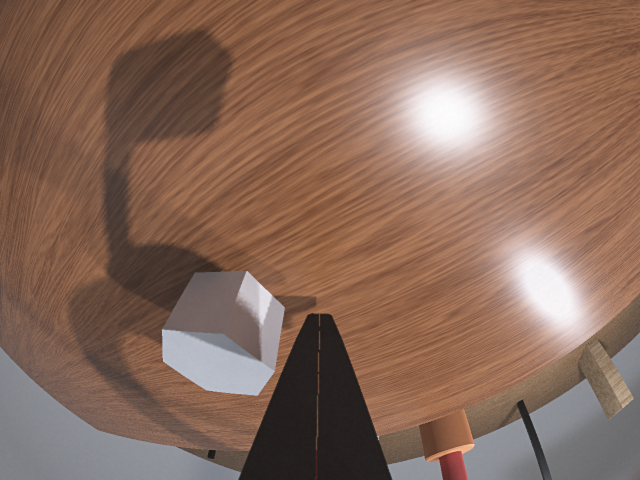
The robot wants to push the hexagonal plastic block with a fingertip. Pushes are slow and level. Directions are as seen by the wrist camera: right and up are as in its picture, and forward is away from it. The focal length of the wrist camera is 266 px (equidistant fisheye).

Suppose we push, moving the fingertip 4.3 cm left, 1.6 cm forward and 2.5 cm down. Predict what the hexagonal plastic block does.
It slides, and turns clockwise by about 45° (seen from above).

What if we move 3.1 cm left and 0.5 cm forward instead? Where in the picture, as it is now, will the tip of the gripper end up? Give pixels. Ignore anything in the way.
(260, 313)

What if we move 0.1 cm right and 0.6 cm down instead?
(321, 327)

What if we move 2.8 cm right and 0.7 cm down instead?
(373, 328)
